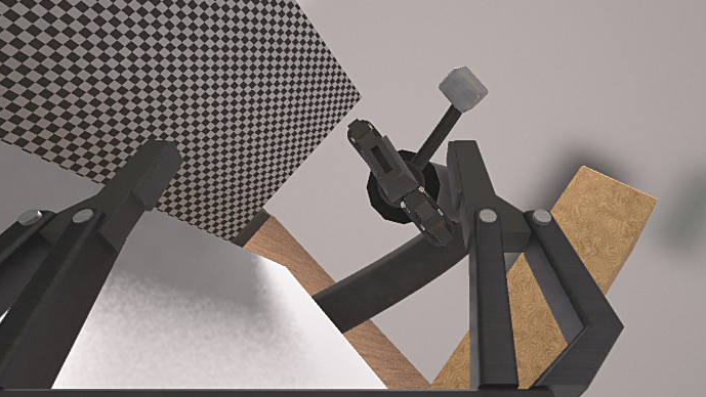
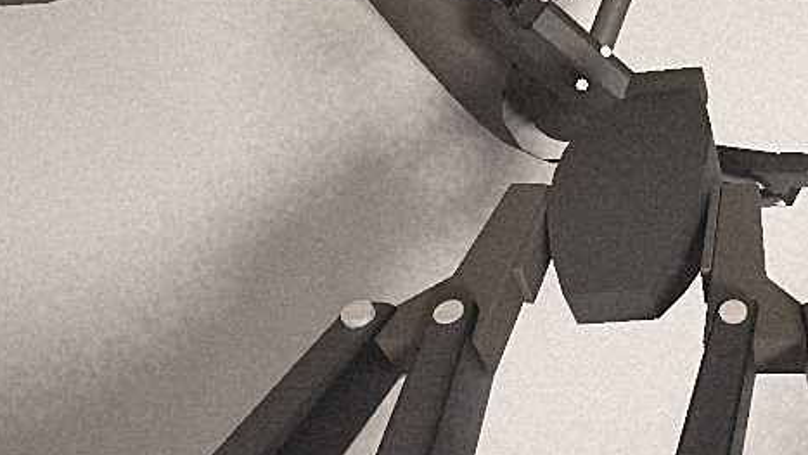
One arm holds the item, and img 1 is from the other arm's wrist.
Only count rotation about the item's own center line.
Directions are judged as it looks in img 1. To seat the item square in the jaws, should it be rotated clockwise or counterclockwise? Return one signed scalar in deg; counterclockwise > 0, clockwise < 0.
6
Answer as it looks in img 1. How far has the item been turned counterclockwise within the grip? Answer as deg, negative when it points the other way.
-6
